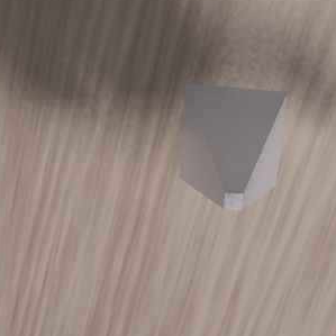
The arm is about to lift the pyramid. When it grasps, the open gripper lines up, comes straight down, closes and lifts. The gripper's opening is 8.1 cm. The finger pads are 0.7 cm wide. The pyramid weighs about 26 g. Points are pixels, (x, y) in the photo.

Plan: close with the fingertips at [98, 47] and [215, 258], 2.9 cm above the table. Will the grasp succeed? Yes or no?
No
